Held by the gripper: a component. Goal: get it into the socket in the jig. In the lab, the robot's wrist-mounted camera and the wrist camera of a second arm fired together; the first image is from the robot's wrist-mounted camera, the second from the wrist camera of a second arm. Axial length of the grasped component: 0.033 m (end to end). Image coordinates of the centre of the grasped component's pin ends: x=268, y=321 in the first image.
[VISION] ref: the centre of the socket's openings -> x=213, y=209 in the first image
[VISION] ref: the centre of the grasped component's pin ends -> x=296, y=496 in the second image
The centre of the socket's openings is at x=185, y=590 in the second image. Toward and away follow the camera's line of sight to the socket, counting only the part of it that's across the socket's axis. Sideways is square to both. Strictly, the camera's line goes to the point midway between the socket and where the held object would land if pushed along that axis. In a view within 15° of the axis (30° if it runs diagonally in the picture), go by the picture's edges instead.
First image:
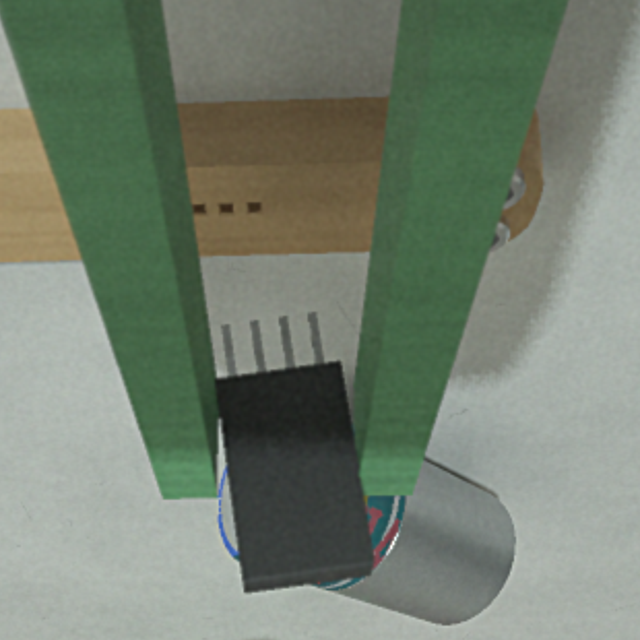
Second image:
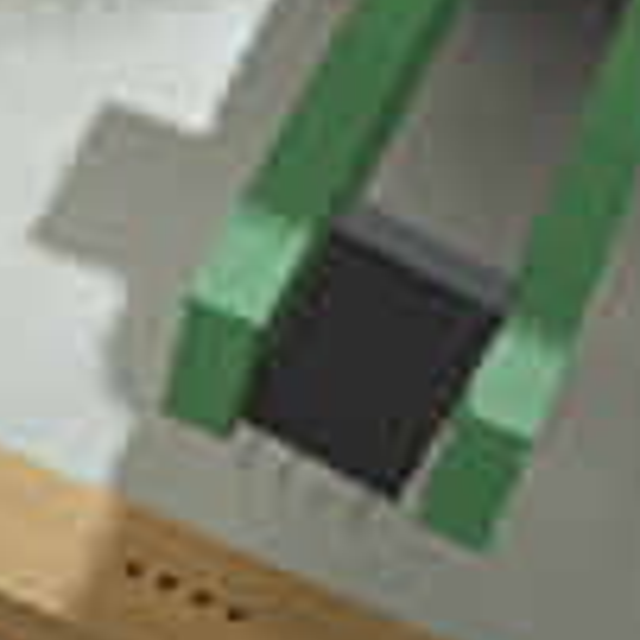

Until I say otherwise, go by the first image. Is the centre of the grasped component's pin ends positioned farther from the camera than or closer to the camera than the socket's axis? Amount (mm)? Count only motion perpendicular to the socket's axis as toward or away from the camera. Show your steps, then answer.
The first image: tip at x=268, y=321, socket at x=213, y=209
The second image: tip at x=296, y=496, socket at x=185, y=590
Let g be the gap along the axis, d the offset away from the first image's camera, and s the offset to the right in the first image
s ≈ 6.8 mm
In the first image it looks 11.3 mm out along the axis: 0.76 g + 0.65 d - 0.02 s = 11.3
In the second image it looks 10.2 mm out along the axis: 0.6 g - 0.78 d - 0.19 s = 10.2
Solving: g = 16.7 mm, d = -1.9 mm
Answer: 1.9 mm closer
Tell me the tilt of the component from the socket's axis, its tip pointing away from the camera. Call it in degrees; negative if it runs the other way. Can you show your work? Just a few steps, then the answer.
If it were straight, the component would be seen about 55° from end-on
It's seen about 55° from end-on
Its back end leans 55 - 55 = 0°
Answer: 0
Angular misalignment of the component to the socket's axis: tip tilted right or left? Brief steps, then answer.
Tip at x=268, y=321
30 mm back along its center line: x=304, y=555
If it were straight, that would be at x=270, y=558
The difference has a component of 34.3 px right
At about 8.72 px/mm, that's 34.3 / 8.72 = 3.9 mm
Its back end leans asin(3.9 / 30) = 7° that way, so its tip points left
Answer: Left
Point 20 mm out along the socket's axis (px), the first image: x=212, y=354
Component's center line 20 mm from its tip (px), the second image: x=373, y=356
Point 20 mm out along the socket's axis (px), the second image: x=222, y=453
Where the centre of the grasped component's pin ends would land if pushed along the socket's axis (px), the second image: x=260, y=608
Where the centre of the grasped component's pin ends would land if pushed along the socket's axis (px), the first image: x=267, y=199
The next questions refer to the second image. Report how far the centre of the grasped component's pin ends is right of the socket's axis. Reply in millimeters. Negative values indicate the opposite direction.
7.1
